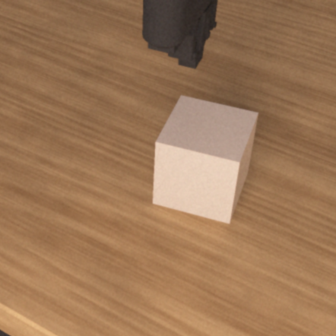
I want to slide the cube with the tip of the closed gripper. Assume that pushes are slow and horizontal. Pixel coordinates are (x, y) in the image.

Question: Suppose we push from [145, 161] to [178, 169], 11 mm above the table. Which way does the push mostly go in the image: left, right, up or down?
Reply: right

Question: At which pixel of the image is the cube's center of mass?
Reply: [205, 158]

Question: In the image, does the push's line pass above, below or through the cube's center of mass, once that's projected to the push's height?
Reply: Through it

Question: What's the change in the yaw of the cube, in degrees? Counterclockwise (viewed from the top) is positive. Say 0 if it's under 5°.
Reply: 0
